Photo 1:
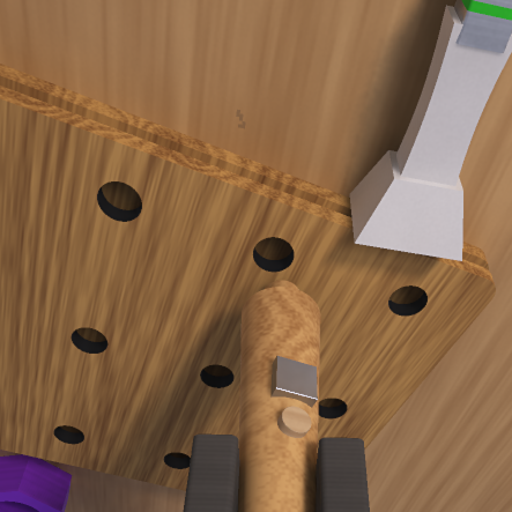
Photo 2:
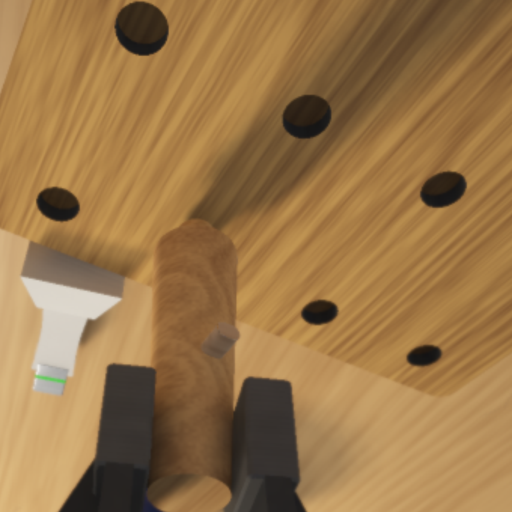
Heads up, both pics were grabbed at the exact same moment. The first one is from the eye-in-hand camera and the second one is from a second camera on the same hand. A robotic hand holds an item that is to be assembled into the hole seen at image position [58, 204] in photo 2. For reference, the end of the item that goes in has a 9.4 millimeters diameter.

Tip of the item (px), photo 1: [281, 294]
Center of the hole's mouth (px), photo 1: [407, 301]
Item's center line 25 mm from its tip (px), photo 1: [279, 367]
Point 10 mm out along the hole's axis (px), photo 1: [412, 327]
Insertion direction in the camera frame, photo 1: [0.02, -0.77, 0.64]
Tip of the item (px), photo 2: [196, 234]
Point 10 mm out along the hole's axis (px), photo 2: [51, 233]
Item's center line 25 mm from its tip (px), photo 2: [193, 310]
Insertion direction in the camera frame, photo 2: [0.02, -0.77, 0.64]
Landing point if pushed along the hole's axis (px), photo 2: [196, 229]
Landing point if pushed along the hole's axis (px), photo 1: [281, 290]
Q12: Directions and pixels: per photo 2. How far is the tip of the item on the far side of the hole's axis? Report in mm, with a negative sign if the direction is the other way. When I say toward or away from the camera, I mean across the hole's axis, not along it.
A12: 1.2
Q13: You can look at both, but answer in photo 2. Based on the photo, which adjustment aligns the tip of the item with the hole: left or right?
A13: Left
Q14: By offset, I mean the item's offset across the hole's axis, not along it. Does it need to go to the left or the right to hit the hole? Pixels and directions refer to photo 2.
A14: left
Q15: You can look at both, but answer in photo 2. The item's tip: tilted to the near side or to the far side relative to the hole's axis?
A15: Far side
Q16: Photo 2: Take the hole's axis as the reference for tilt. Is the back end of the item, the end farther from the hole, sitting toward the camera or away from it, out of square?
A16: Toward the camera
